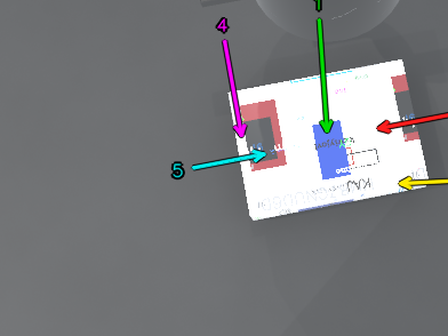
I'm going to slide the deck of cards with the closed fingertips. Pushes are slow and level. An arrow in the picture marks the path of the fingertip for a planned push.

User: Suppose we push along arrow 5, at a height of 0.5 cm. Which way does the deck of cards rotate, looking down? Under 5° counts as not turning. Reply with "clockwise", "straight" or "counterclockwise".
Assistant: straight
